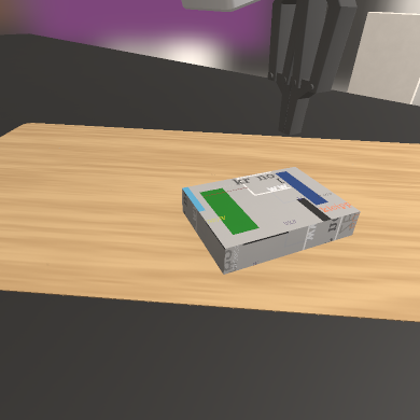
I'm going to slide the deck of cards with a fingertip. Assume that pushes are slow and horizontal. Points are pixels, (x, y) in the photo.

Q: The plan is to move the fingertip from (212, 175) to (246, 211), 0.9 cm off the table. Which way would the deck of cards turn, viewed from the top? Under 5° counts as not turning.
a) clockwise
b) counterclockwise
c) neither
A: b
